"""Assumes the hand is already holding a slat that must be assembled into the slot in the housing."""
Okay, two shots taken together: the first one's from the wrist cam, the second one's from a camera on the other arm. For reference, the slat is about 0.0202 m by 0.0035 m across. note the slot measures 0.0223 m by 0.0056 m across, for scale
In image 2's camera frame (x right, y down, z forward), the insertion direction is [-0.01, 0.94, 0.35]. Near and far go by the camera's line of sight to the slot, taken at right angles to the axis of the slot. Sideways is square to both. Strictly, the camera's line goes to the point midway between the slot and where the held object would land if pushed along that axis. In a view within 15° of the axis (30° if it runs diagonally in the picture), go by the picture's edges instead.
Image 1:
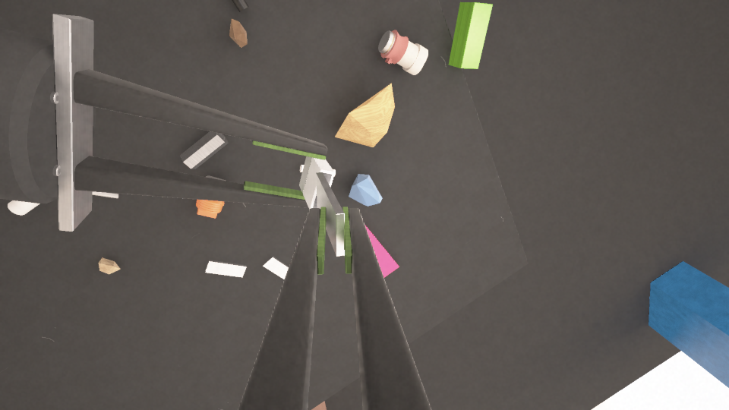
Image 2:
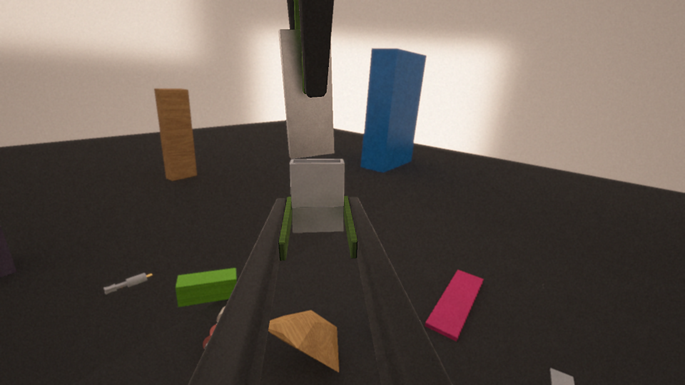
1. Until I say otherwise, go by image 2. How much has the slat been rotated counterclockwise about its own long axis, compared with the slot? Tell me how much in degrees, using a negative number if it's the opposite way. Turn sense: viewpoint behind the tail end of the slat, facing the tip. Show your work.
Across its tip, its midline runs from (290, 157) to (332, 152)
Matched to the slot, that would run from (289, 156) to (334, 154)
So it's rolled about 16° counterclockwise
Final answer: +16
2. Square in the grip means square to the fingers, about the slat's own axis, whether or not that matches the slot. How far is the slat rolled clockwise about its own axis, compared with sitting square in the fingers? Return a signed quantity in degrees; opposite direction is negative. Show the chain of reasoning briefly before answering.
Across its tip, its midline runs from (290, 157) to (332, 152)
Square in the fingers, that would run from (290, 157) to (333, 152)
So it's rolled about 1° counterclockwise
Final answer: -1
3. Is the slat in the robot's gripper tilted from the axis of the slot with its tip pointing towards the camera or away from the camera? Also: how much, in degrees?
Away, 4°
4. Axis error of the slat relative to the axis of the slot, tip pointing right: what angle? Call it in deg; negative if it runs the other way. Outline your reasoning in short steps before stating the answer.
Tip at (312, 155)
20 mm back along its center line: (309, 110)
If it were straight, that would be at (311, 110)
The difference has a component of 1.6 px left
At about 2.33 px/mm, that's 1.6 / 2.33 = 0.7 mm
Its tail end leans asin(0.7 / 20) = 2° that way, so its tip points right
Final answer: +2
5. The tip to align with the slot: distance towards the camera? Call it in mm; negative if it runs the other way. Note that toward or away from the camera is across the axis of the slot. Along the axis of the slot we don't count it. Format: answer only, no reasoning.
-2.9
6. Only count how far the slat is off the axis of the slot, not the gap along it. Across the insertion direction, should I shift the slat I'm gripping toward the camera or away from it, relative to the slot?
I should shift it away from the camera.
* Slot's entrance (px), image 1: (322, 191)
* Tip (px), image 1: (319, 189)
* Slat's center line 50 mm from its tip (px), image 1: (339, 234)
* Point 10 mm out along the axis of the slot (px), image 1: (326, 199)
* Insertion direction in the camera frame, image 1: [-0.33, -0.45, 0.83]
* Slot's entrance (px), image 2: (317, 161)
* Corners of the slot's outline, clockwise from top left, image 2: (293, 159), (340, 159), (341, 162), (292, 162)
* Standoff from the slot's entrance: 3.6 mm
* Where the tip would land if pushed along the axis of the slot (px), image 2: (312, 162)
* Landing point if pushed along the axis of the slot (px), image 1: (318, 187)
